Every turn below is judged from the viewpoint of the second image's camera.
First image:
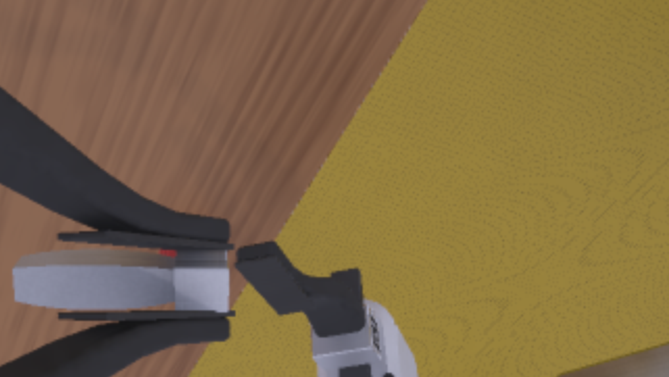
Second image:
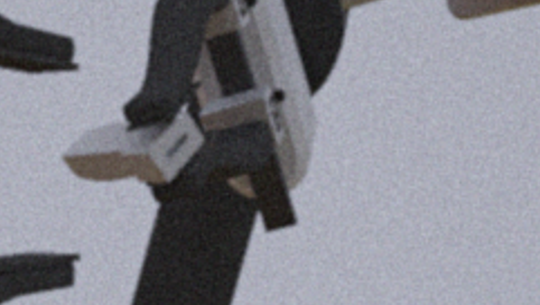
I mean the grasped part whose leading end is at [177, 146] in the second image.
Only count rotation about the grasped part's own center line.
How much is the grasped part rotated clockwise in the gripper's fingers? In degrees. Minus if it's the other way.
-18

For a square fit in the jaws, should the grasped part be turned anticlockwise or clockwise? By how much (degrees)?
clockwise, 18 deg
